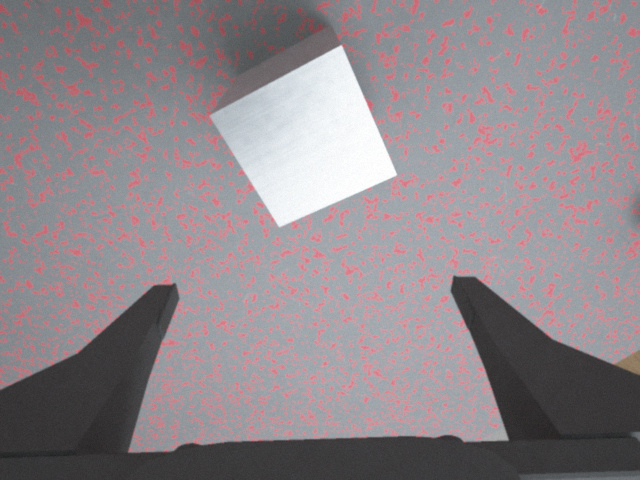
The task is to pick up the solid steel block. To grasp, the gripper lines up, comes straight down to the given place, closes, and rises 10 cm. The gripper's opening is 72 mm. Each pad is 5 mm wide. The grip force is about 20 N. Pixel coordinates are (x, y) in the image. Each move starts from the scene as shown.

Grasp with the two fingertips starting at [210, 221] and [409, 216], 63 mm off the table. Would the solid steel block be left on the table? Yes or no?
Yes

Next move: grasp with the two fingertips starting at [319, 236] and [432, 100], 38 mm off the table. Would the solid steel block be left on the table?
Yes

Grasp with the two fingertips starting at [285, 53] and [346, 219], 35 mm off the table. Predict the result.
It's held firmly, and lifts cleanly.

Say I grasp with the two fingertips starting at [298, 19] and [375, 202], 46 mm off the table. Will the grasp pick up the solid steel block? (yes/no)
yes

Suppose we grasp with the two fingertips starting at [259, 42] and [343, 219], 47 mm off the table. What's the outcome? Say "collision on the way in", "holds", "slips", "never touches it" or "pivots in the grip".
holds

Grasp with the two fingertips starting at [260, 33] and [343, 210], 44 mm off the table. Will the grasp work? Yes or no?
Yes
